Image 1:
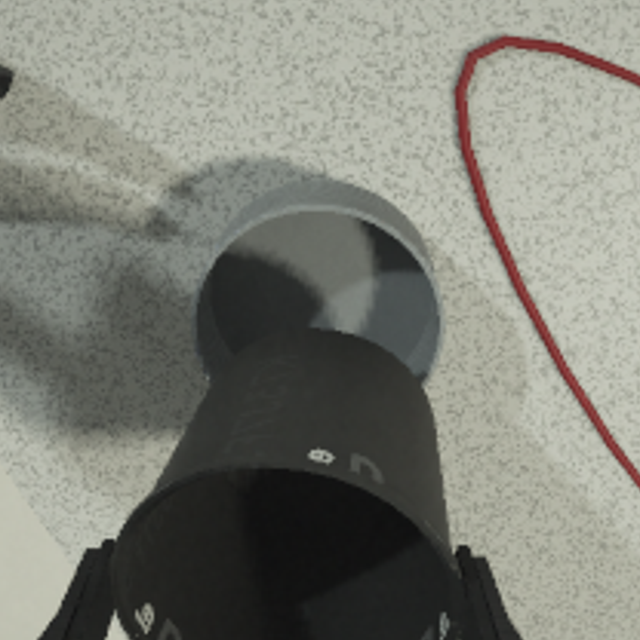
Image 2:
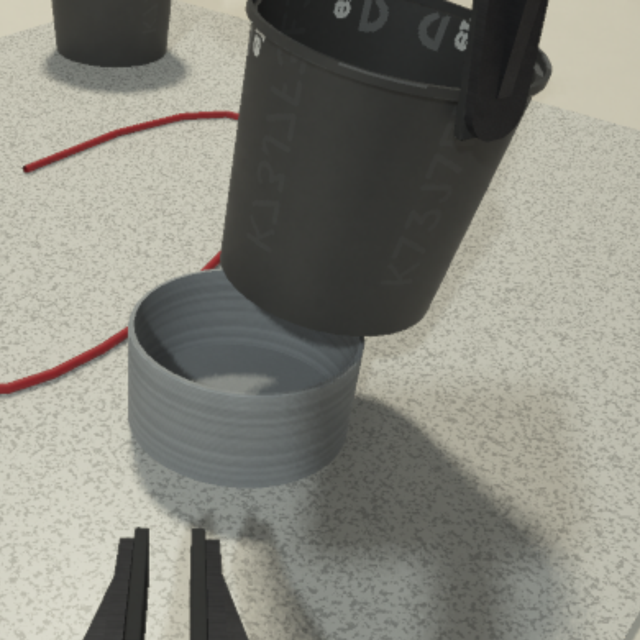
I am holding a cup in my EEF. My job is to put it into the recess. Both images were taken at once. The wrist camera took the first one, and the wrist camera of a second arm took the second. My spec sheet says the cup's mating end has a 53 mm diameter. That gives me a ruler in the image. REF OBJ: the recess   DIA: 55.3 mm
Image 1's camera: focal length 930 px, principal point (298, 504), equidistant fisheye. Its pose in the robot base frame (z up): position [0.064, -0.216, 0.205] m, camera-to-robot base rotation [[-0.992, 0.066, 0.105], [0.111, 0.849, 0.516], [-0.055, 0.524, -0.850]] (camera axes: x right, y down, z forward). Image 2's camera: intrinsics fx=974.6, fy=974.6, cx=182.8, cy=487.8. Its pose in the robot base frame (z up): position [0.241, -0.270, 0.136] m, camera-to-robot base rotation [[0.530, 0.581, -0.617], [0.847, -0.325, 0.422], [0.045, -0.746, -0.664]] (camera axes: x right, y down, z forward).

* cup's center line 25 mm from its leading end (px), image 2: (353, 179)
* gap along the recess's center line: 9.4 mm
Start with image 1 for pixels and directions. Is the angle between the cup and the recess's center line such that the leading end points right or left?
right
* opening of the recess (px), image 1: (317, 328)
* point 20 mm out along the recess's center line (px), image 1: (313, 363)
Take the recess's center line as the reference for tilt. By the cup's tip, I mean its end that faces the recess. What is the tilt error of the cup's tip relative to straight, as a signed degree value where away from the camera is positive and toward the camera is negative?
-6°
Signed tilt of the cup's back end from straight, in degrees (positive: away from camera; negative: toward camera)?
+6°
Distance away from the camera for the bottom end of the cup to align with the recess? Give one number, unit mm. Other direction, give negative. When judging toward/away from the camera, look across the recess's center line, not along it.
-21.4
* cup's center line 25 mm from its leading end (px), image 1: (305, 498)
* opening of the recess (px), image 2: (246, 326)
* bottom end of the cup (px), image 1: (318, 432)
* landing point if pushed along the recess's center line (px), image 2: (319, 307)
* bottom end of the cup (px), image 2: (325, 274)
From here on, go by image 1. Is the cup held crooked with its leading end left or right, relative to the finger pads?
right
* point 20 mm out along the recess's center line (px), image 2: (254, 252)
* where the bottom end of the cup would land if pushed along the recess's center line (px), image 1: (320, 414)
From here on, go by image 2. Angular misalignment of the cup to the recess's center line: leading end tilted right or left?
left
